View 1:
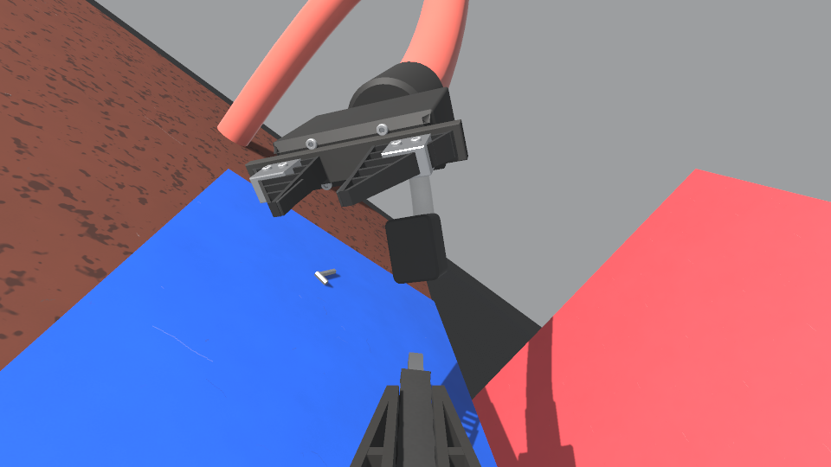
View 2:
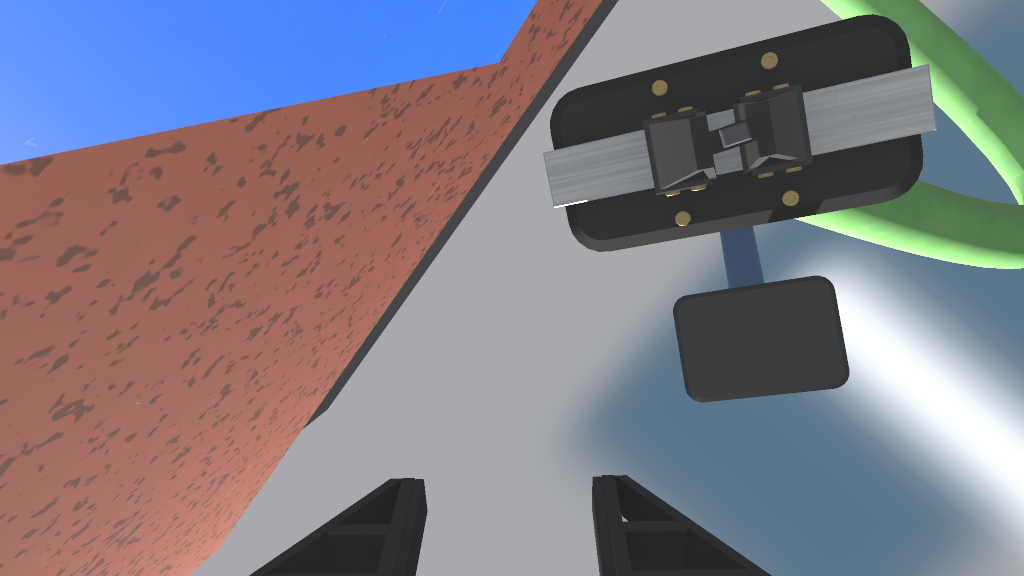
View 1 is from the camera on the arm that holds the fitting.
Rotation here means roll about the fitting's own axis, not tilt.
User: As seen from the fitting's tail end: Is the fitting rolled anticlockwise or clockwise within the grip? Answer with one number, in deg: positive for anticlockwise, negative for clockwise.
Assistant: -7
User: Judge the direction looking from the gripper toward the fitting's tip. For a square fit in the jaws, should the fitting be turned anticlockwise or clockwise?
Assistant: Anticlockwise
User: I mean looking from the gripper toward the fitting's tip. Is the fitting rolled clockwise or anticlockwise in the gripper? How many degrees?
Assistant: 7° clockwise
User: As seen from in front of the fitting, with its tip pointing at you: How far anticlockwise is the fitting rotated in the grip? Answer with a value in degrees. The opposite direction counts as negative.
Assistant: 7
